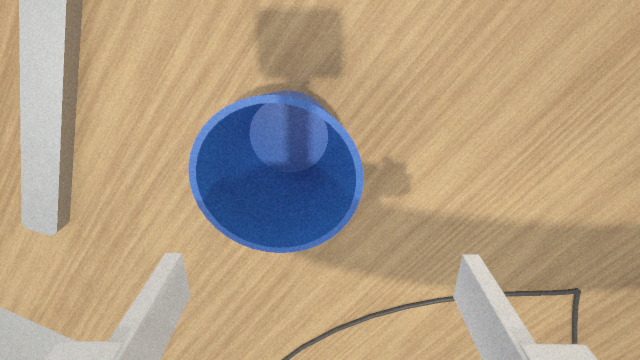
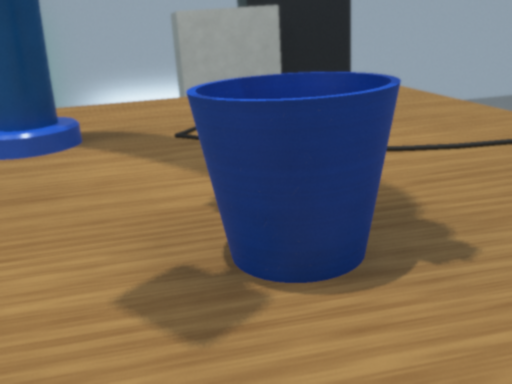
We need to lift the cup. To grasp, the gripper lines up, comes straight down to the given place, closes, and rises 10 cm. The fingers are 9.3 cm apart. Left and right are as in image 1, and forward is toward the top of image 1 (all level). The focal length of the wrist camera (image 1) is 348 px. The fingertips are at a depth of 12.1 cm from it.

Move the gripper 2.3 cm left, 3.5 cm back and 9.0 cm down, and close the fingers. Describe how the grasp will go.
It slips out as the fingers close.

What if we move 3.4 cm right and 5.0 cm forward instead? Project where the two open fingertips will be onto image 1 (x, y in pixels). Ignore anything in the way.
[279, 133] and [608, 134]

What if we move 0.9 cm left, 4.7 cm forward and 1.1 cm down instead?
[146, 131] and [440, 132]

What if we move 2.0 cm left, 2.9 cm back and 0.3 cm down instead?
[150, 326] and [388, 327]

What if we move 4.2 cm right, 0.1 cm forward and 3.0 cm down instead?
[311, 222] and [532, 223]

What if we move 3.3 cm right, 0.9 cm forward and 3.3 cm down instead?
[288, 203] and [510, 204]

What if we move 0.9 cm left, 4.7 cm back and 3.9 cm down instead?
[211, 293] and [395, 294]
